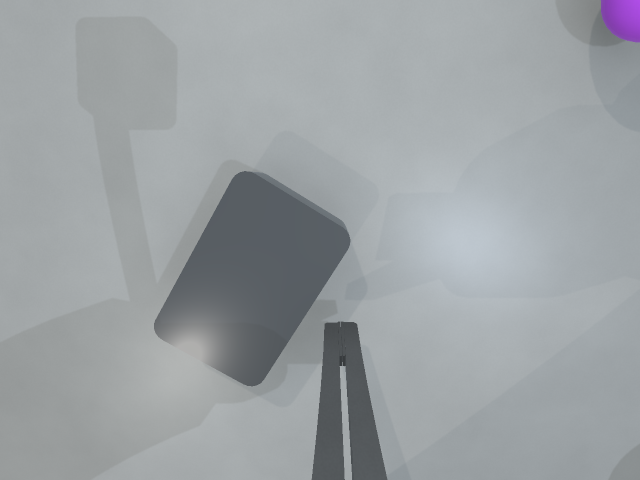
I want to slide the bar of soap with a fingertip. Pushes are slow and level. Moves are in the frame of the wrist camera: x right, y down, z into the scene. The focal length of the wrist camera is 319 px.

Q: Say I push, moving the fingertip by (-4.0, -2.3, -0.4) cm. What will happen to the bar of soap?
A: It slides along with almost no turn.

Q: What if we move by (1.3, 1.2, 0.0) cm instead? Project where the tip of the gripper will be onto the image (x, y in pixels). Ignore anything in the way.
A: (367, 351)
